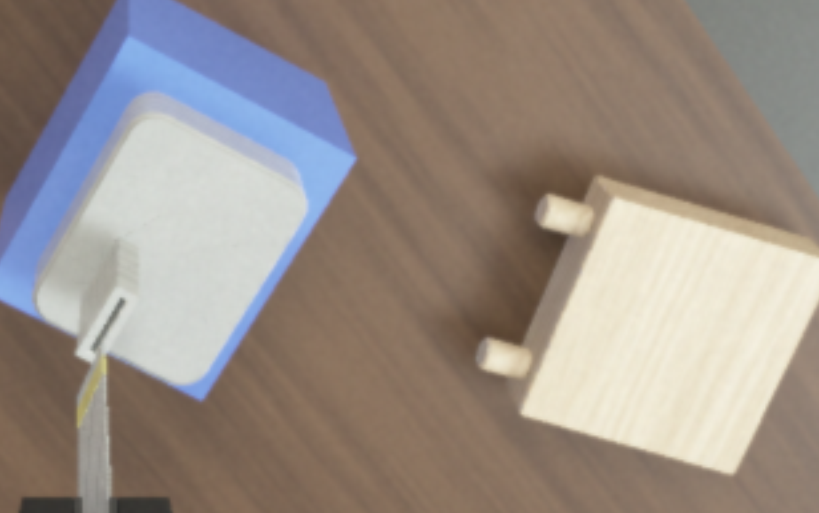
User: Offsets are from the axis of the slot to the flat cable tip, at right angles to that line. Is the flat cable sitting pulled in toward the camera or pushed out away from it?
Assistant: Pushed out away from the camera, 5.1 mm.
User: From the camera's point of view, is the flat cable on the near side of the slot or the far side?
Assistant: The far side.
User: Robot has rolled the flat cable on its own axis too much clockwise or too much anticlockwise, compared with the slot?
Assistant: anticlockwise
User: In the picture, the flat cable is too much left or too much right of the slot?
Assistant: Too much left
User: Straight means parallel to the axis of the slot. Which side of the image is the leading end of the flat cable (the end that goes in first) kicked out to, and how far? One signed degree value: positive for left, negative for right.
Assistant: 2°
